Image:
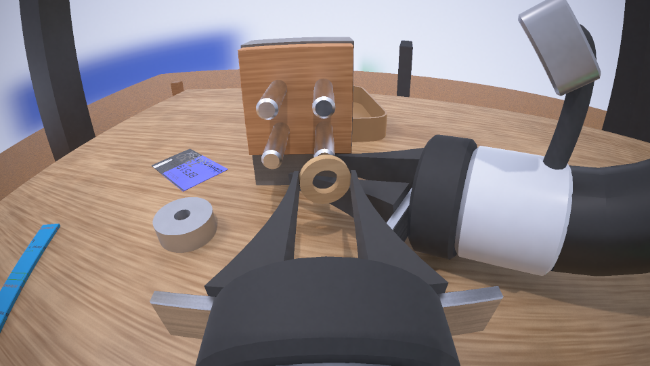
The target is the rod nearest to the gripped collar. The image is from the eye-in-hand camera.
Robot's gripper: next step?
Swing the gripped collar's back end 10° left, pivoting on its leading end. Shift the gripped collar 5 mm towards the camera. Then slide it straight on.
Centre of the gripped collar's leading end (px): (324, 177)
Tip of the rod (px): (324, 159)
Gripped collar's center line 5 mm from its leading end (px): (325, 181)
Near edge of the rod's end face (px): (324, 152)
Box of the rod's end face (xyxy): [316, 152, 332, 167]
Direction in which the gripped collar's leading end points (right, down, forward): [-0.19, -0.50, 0.84]
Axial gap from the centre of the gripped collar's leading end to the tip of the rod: 13 mm
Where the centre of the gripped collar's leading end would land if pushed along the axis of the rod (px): (323, 166)
